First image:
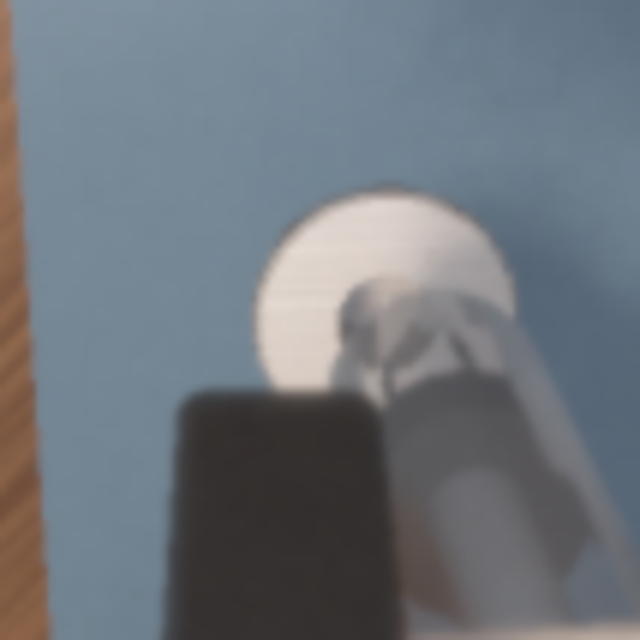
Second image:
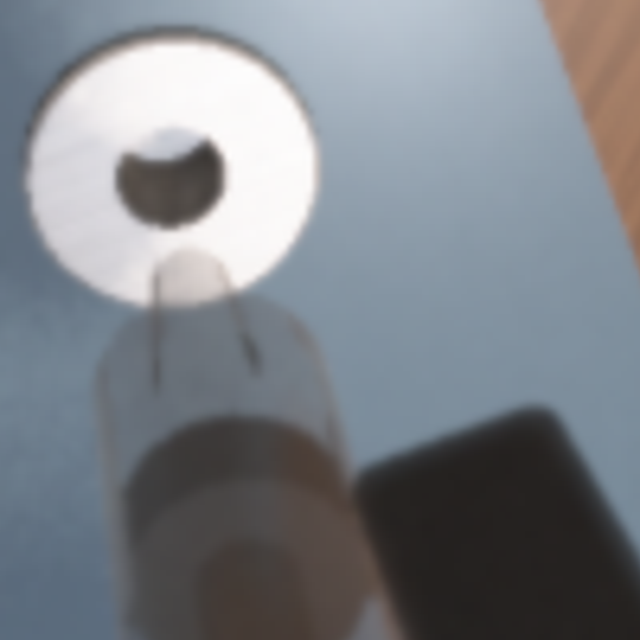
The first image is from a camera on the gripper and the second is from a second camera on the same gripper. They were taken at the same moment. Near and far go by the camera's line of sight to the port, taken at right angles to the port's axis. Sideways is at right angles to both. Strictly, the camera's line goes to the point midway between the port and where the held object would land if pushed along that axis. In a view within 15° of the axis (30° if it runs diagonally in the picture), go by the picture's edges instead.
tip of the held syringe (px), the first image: [411, 326]
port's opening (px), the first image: [387, 323]
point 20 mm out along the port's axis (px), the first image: [426, 427]
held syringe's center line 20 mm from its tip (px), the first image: [450, 437]
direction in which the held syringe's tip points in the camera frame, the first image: [-0.04, -0.26, 0.96]
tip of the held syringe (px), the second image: [189, 283]
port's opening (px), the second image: [171, 178]
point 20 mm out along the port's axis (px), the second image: [196, 336]
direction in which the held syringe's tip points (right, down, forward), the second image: [0.00, -0.46, 0.89]
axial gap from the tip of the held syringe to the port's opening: 9 mm
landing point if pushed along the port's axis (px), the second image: [179, 217]
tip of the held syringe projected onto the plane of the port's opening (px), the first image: [394, 286]
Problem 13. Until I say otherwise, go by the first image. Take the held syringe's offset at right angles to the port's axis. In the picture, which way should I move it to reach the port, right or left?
left
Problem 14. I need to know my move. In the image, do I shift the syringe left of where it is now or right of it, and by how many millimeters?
Left of it, 1 mm
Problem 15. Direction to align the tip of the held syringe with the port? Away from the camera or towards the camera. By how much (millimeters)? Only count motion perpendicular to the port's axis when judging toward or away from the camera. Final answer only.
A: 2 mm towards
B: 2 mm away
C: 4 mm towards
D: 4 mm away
B
